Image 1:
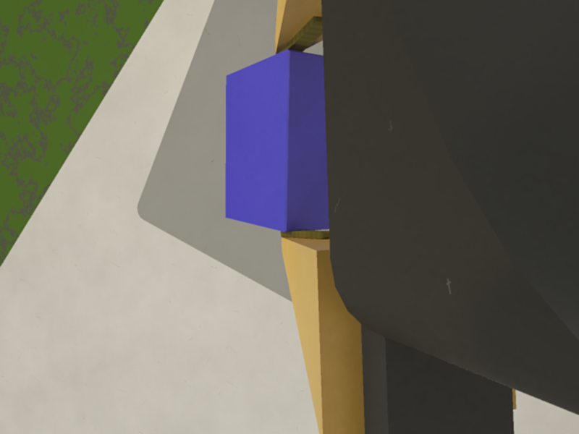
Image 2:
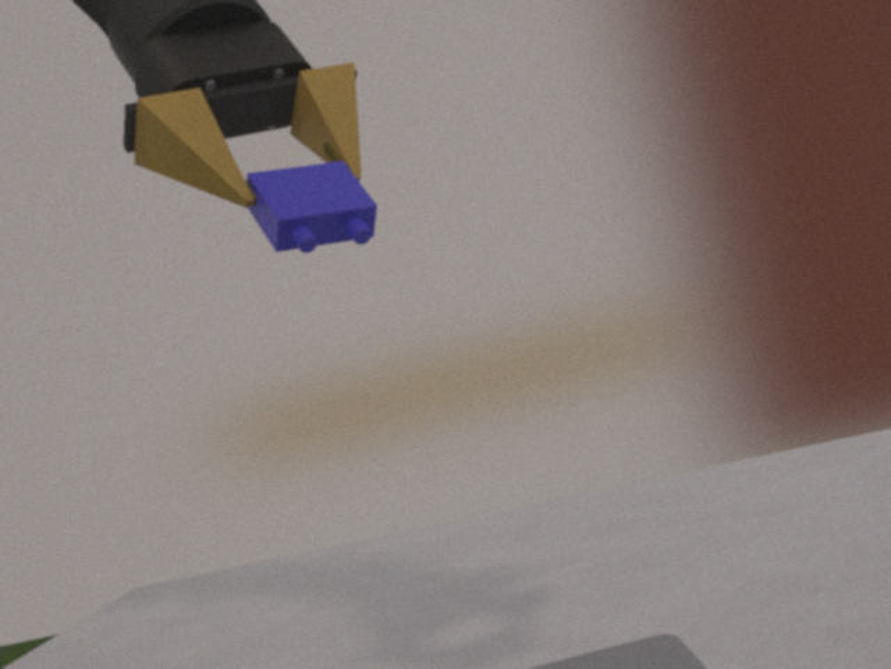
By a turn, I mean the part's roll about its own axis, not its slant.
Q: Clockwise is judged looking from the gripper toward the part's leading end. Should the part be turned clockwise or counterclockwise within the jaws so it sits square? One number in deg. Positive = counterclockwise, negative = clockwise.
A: -1
